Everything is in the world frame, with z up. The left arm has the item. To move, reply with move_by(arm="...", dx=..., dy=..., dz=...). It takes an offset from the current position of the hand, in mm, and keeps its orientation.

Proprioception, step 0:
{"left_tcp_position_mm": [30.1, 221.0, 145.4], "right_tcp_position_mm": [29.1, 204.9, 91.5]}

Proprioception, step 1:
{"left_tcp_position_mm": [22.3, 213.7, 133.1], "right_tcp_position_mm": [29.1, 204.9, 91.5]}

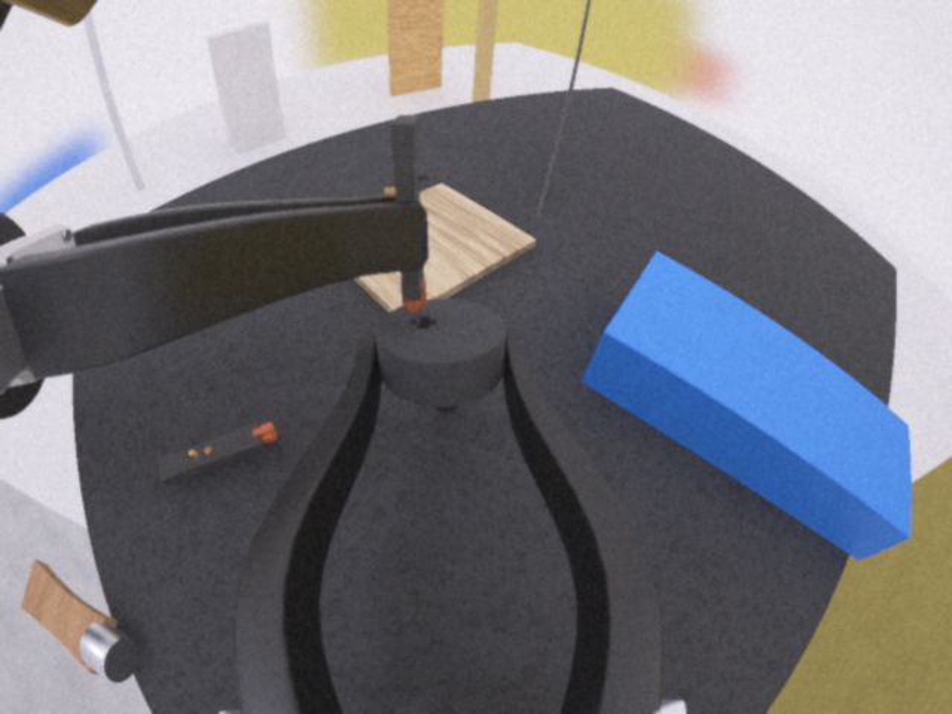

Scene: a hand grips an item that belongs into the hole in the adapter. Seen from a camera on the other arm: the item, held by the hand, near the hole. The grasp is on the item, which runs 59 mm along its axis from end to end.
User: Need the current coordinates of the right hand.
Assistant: [29.1, 204.9, 91.5]

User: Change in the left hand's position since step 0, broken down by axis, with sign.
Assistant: [-7.8, -7.3, -12.3]
